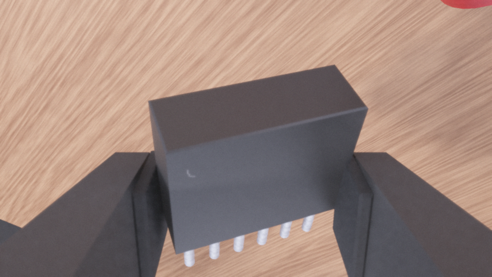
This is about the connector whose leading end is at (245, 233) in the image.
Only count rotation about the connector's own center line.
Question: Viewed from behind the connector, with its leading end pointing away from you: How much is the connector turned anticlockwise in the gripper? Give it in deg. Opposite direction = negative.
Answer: 20
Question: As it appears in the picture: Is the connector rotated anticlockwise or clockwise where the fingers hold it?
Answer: anticlockwise
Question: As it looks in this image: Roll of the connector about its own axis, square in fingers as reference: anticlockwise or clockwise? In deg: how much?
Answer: anticlockwise, 20°
